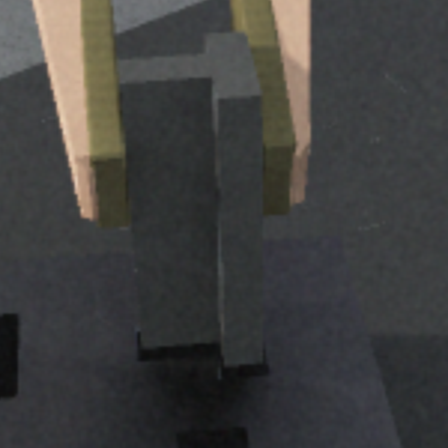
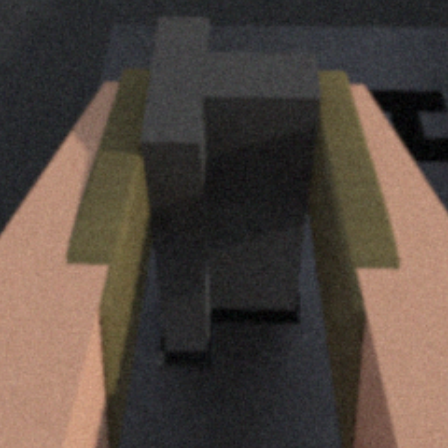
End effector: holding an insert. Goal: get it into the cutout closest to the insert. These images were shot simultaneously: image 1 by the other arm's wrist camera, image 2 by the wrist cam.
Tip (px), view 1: x=198, y=330
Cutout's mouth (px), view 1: x=198, y=338
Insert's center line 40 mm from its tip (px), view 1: x=188, y=115
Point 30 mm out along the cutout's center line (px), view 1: x=191, y=185
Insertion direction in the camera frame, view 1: [0.02, 0.75, 0.66]
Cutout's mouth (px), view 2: x=232, y=294
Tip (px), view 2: x=232, y=286
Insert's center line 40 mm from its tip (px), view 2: x=233, y=118
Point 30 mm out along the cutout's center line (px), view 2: x=233, y=180
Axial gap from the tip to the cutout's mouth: 2.1 mm
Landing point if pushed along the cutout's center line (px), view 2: x=232, y=292
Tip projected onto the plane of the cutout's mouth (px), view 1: x=198, y=340
